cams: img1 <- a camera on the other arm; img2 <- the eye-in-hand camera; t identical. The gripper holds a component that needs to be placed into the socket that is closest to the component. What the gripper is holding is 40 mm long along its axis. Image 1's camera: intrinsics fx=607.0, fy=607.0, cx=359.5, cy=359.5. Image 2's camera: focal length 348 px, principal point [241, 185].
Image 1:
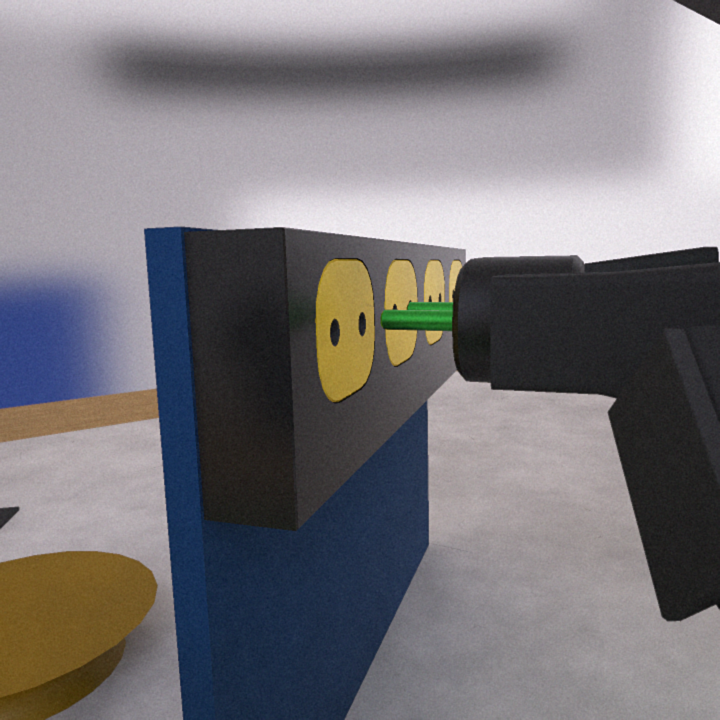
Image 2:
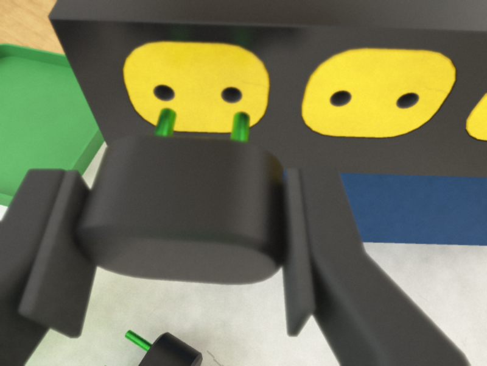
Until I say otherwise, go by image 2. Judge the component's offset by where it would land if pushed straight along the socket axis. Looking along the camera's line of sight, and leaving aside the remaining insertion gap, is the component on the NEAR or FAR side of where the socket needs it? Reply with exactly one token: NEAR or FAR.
NEAR

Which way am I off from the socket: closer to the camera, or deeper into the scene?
Closer to the camera.

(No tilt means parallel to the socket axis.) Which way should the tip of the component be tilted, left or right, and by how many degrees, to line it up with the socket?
Left, 3 degrees

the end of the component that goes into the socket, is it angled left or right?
right

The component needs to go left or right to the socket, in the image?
Left

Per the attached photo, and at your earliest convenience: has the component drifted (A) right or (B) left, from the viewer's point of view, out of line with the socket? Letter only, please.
A
